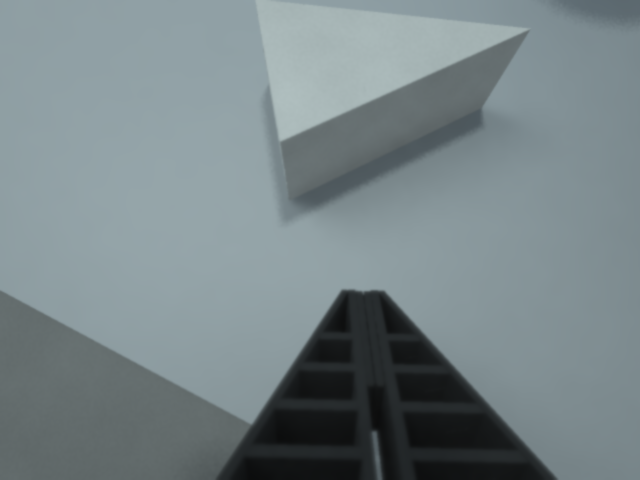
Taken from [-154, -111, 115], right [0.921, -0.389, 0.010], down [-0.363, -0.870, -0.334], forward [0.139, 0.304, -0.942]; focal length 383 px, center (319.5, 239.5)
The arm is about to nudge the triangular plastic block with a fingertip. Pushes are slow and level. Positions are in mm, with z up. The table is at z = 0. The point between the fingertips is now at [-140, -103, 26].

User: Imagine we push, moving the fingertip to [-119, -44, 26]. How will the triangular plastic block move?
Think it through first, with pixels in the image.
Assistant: The push goes from [360, 313] to [339, 95].
In the image, it goes mostly up.
The center of mass is at [352, 95]. Projected to the push's height, it's at [355, 72].
The push's line passes left of the center of mass.
Pushing up, left of the center of mass, turns it clockwise.
Answer: It slides, and turns clockwise by about 20° (seen from above).
